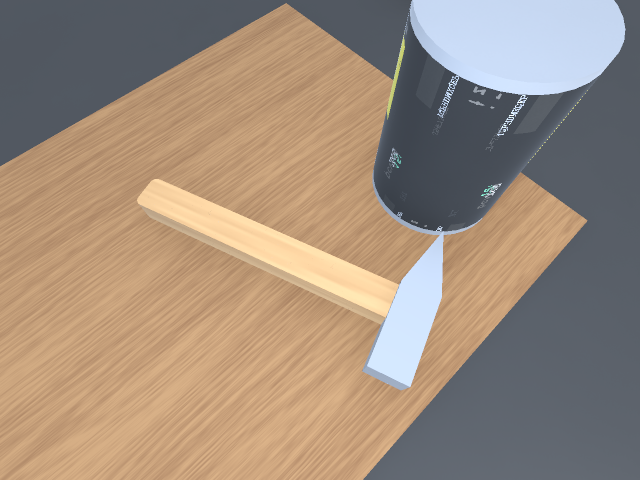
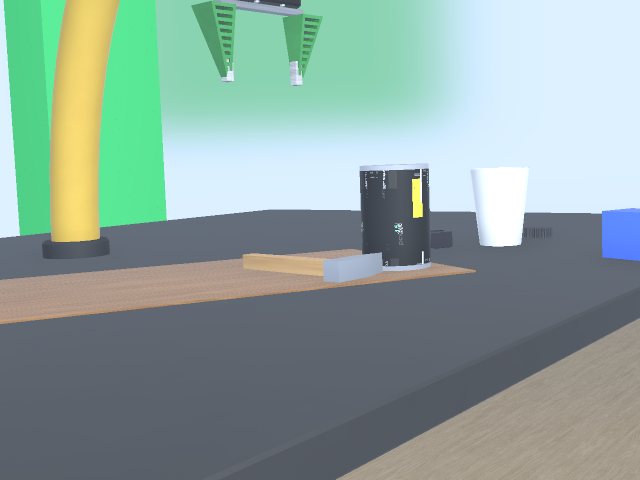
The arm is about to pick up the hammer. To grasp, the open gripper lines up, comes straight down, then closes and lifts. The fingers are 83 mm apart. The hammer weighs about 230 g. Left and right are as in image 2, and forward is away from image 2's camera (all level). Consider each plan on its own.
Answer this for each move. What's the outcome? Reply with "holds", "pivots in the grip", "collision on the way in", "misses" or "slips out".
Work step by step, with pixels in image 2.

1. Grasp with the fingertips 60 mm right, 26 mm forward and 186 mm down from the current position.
Open fingertips: [302, 272] and [357, 263]
Their height above the table: 8 mm
Way in: a finger hits the can at [365, 166].
Answer: collision on the way in

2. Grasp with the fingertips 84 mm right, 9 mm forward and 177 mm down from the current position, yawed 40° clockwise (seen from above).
Open fingertips: [313, 261] and [395, 257]
Their height above the table: 18 mm
Way in: clear.
The fingers overlap it by 3 mm from their tips.
Width at the pads: 36 mm
Once gripped, the pads press on it about 10° from head-on.
Weight: about 230 g
Center of mass: [345, 267], 11 mm horizontally from the middle of where it's gripped
The pads can hold that.
Answer: holds

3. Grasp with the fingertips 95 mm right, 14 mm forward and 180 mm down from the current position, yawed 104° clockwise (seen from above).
Open fingertips: [342, 259] and [390, 266]
Their height above the table: 14 mm
Way in: clear.
The fingers overlap it by 7 mm from their tips.
Width at the pads: 19 mm
Once gripped, the pads press on it about 10° from head-on.
Weight: about 230 g
Center of mass: [345, 267], 20 mm horizontally from the middle of where it's gripped
The pads can hold that.
Answer: holds

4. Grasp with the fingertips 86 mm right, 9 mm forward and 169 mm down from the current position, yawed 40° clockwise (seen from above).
Open fingertips: [315, 254] and [397, 250]
Their height above the table: 25 mm
Way in: clear.
Between the pads: nothing. They close 4 mm short of it.
Answer: misses

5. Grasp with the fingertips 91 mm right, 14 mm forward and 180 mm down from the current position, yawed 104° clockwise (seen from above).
Open fingertips: [339, 259] and [386, 266]
Their height above the table: 14 mm
Way in: clear.
The fingers overlap it by 7 mm from their tips.
Width at the pads: 20 mm
Once gripped, the pads press on it about 10° from head-on.
Weight: about 230 g
Center of mass: [345, 267], 18 mm horizontally from the middle of where it's gripped
The pads can hold that.
Answer: holds
